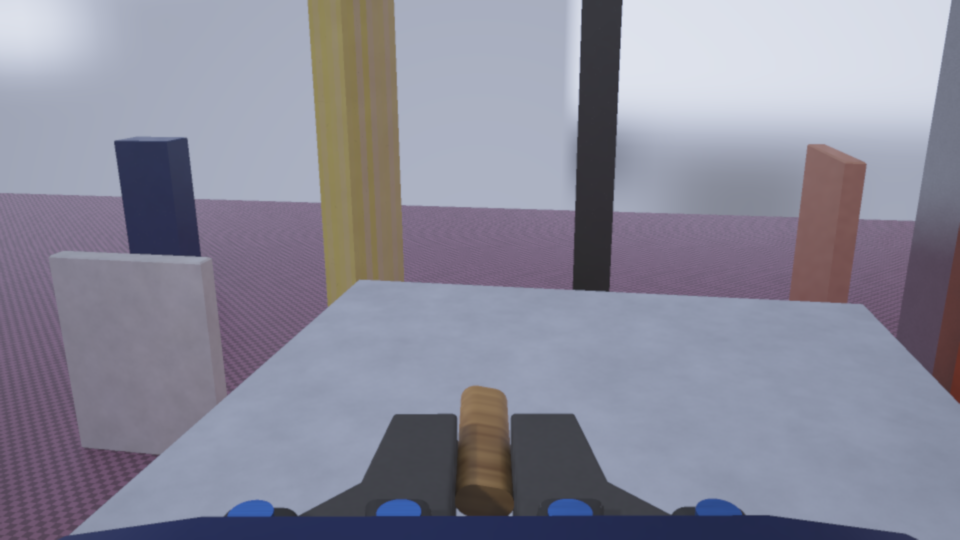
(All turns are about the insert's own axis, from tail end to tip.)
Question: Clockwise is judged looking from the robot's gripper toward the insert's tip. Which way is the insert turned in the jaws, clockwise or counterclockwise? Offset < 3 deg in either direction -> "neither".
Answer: clockwise
